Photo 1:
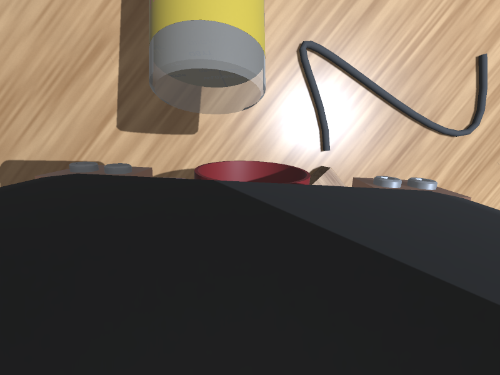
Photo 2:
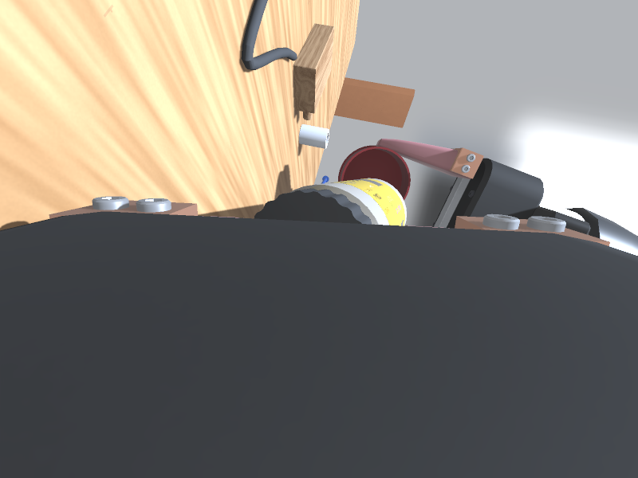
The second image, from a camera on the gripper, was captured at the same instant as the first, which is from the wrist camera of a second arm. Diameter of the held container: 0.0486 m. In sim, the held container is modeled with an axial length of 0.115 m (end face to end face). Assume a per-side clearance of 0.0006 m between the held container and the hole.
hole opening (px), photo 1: [252, 170]
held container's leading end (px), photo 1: [209, 96]
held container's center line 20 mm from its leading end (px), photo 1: [209, 51]
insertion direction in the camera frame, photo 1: [-0.04, 0.96, 0.27]
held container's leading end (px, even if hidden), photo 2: [369, 214]
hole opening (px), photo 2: [375, 182]
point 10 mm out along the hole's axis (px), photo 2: [377, 183]
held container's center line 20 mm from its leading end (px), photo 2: [363, 218]
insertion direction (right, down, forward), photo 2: [0.03, -0.27, 0.96]
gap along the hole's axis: 31.5 mm
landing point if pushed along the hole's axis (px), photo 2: [364, 206]
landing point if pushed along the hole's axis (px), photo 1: [210, 167]

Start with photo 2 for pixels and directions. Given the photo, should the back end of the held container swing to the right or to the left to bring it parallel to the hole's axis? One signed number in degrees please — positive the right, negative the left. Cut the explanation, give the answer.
18

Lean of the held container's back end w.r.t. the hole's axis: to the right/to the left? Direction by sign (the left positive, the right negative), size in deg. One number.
18

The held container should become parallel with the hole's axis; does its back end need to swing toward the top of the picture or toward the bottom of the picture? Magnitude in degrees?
down, 3°

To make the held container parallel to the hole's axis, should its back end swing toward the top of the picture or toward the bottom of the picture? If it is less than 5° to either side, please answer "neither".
neither

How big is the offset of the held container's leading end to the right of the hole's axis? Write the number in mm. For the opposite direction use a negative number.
-7.7

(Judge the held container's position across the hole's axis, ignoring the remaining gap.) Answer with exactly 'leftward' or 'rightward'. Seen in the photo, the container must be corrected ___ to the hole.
rightward

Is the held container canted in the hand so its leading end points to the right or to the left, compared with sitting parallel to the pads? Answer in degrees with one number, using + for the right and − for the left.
18

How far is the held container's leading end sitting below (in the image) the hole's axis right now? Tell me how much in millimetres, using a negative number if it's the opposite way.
18.5

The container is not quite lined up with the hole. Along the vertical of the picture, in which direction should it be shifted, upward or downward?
Upward

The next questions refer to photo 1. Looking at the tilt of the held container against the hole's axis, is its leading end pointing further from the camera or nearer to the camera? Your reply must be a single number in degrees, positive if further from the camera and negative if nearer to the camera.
-18

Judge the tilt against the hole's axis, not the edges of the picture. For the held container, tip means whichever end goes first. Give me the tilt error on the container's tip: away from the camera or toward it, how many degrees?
Toward the camera, 18°

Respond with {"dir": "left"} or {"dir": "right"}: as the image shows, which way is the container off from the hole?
{"dir": "left"}

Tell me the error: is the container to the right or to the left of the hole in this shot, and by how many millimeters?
To the left, 19.8 millimeters
